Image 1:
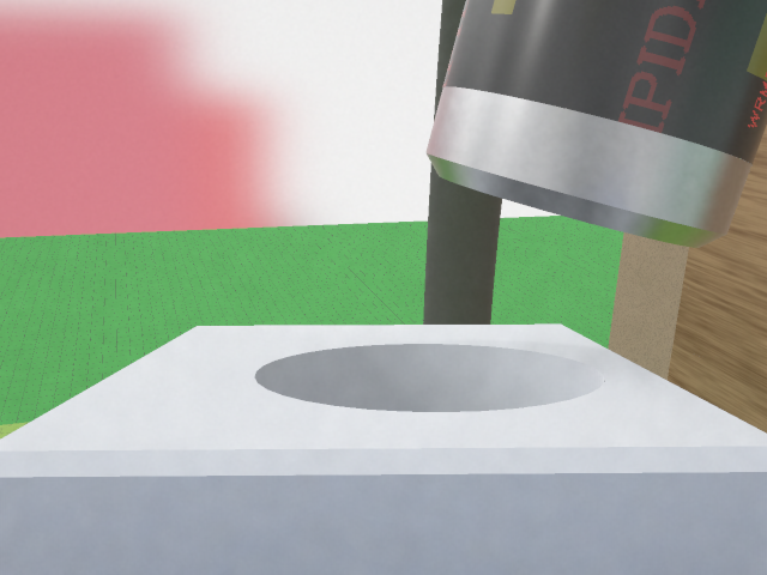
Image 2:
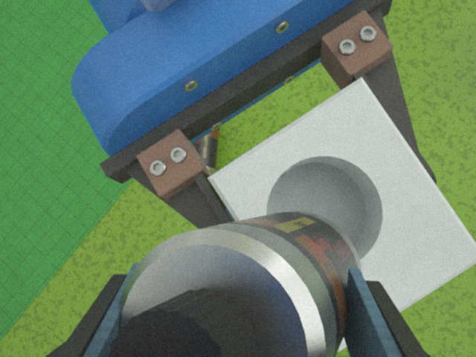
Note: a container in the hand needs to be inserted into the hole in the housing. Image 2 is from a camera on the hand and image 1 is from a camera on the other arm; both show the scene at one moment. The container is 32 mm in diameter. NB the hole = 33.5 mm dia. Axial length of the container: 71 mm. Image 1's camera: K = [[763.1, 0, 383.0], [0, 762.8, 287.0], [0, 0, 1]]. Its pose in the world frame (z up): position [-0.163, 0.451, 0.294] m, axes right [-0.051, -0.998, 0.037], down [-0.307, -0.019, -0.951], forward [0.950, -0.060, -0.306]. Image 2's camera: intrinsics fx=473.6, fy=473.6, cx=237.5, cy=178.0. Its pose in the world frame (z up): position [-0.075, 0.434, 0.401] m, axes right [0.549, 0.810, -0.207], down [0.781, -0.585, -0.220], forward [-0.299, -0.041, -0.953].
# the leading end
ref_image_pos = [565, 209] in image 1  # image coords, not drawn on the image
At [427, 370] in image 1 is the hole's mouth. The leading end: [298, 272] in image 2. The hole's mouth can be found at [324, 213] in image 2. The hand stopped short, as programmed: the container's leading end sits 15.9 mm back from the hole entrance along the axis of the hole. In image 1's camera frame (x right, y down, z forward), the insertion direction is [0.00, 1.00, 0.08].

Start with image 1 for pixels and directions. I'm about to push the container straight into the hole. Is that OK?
No. Tilt the container's back end 16 degrees left and 5 degrees to the far side, pivoting on its leading end. Shift the container 13.8 mm left and 10.1 mm to the near side. Then push it straight in.

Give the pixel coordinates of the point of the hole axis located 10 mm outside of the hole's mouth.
[427, 268]

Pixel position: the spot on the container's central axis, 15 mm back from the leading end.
[609, 68]

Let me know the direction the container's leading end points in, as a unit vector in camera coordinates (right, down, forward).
[-0.25, 0.95, 0.20]

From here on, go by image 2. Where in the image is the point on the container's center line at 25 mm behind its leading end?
[272, 293]

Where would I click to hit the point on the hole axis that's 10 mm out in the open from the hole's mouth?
[328, 214]

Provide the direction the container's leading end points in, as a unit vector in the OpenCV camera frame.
[0.33, 0.02, 0.94]

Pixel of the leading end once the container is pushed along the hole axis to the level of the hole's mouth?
[294, 264]

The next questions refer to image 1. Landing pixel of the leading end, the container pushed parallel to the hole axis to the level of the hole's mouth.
[562, 356]
